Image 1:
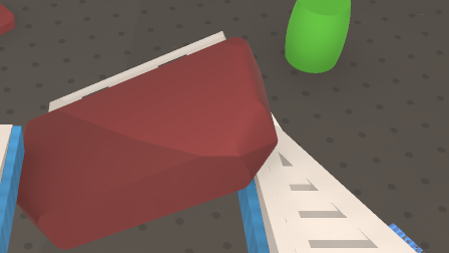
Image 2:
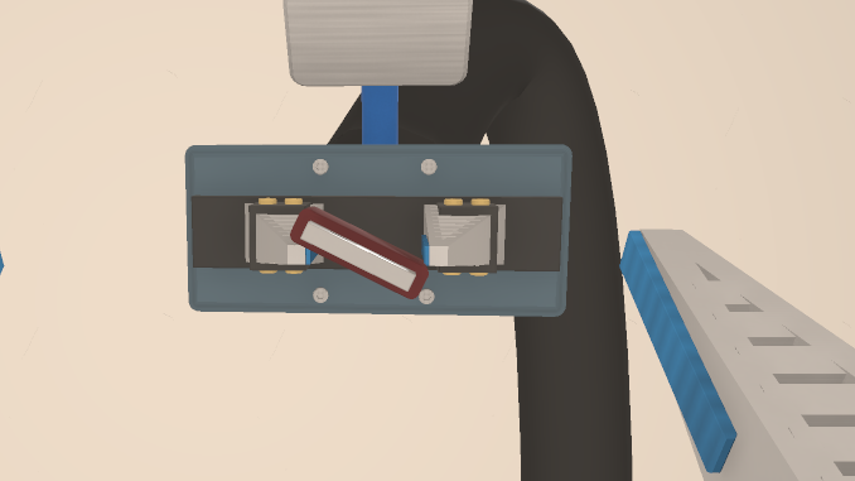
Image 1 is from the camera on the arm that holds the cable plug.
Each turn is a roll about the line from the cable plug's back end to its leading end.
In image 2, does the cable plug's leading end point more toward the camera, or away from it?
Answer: toward
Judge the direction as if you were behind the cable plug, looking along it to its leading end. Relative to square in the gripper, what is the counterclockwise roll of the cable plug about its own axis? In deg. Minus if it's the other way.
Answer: 25.9
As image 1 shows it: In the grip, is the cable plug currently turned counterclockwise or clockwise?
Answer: counterclockwise
